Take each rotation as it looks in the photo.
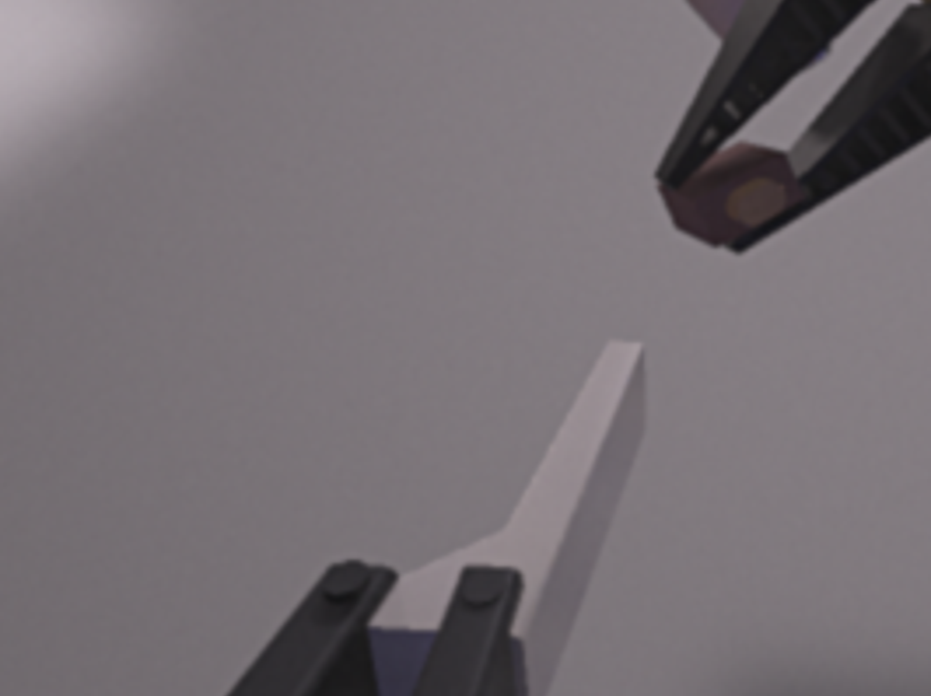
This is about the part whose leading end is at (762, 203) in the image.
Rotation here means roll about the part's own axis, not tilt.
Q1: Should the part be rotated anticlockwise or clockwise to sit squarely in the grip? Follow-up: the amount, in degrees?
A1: anticlockwise, 19°
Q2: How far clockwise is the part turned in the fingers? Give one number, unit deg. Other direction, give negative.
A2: 19
